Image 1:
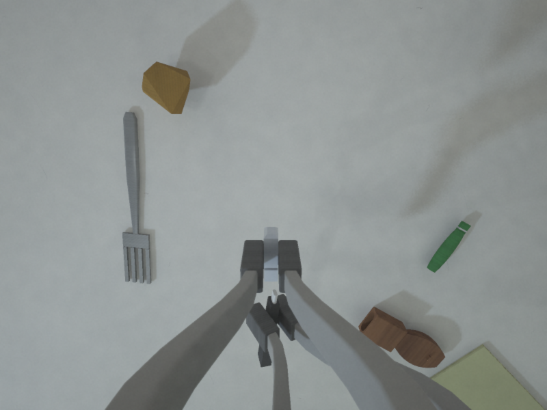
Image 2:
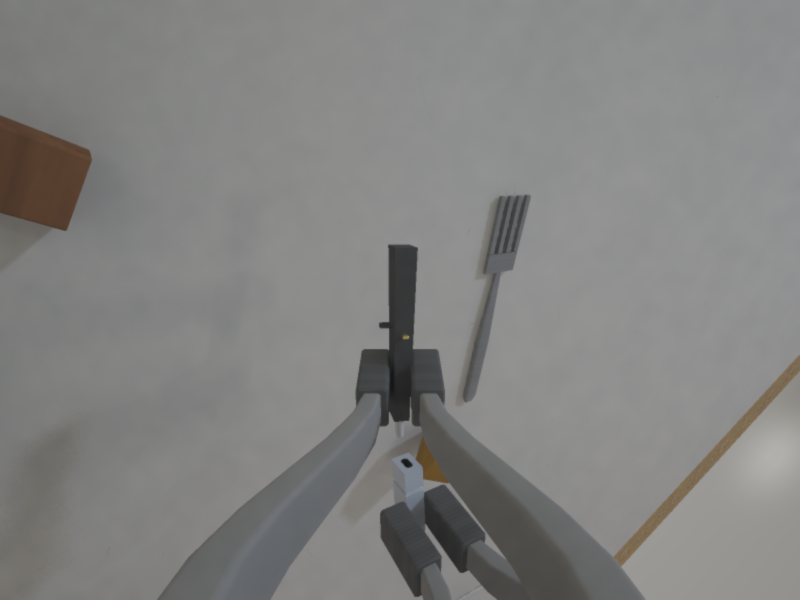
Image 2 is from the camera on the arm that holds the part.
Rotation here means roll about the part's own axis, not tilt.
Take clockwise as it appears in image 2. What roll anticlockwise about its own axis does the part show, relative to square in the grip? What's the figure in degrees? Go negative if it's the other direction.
14
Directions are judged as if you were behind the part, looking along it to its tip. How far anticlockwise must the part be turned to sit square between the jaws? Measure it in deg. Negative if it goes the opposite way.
-14
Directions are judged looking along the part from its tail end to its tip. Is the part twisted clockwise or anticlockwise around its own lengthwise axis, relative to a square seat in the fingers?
anticlockwise
